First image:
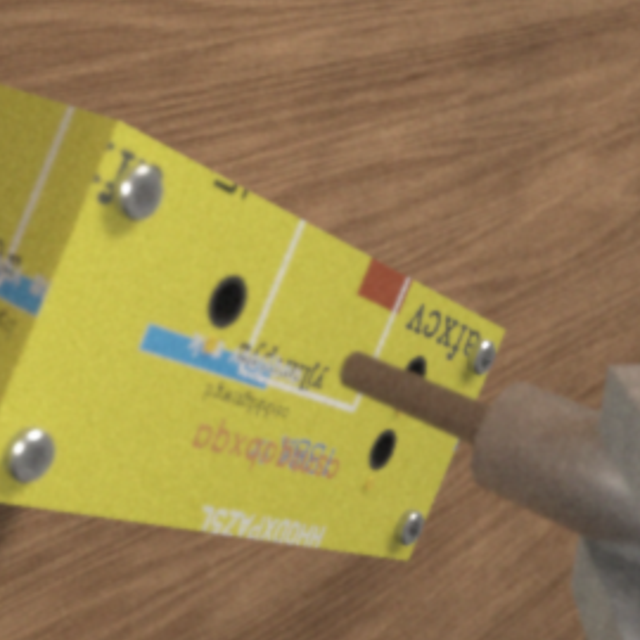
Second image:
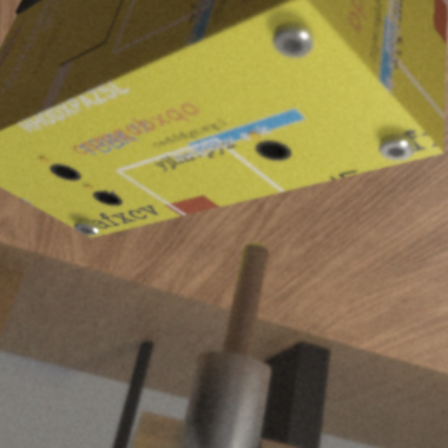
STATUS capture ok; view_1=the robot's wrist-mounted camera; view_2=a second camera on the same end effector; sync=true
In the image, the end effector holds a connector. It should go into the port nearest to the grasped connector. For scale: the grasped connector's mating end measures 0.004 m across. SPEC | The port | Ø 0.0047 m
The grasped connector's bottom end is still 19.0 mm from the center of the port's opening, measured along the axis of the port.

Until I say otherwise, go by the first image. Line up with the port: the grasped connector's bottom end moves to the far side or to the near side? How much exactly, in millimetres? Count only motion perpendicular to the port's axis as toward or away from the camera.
1.6 mm to the far side

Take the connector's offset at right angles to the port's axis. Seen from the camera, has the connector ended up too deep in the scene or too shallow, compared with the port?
Too shallow

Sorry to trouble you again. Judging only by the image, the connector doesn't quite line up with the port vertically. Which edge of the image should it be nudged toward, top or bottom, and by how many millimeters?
Top, 1.3 mm
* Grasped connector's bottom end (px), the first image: (348, 367)
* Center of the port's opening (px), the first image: (227, 301)
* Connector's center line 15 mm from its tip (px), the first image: (475, 423)
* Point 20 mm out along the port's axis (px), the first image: (368, 361)
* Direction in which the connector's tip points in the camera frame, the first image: [-0.69, -0.30, 0.66]
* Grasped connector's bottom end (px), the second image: (256, 246)
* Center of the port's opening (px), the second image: (273, 150)
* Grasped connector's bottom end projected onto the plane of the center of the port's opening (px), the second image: (276, 144)
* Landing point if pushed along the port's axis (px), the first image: (214, 309)
